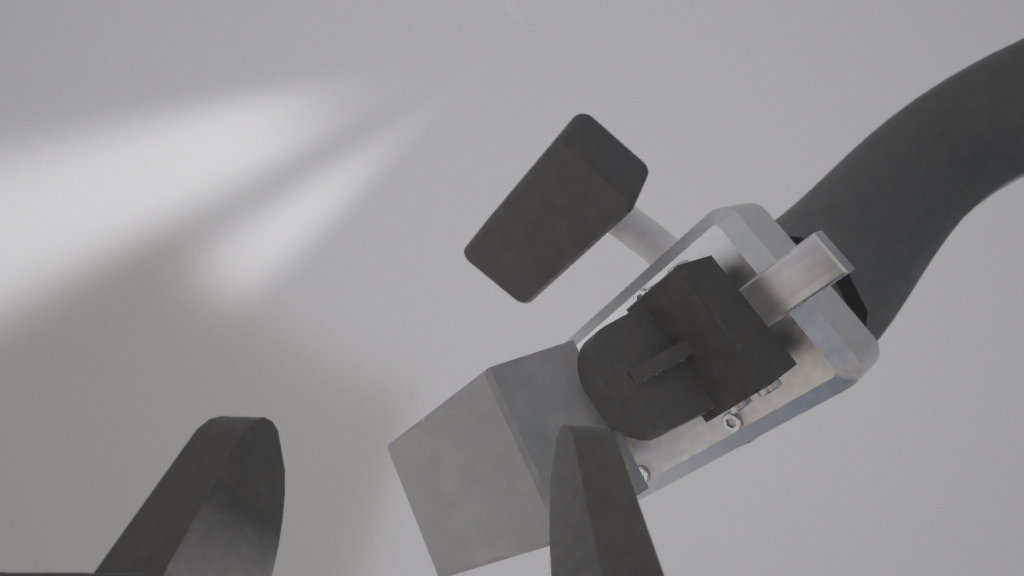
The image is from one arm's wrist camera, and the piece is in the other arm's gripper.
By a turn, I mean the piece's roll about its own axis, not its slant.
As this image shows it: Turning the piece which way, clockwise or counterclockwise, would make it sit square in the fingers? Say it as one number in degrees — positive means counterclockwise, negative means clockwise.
6
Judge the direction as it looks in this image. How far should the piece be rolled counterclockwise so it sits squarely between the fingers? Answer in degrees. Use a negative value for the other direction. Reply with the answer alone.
6
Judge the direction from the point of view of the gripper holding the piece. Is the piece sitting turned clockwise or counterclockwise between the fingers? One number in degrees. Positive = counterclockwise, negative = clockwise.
6
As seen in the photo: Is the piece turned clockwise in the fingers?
Yes
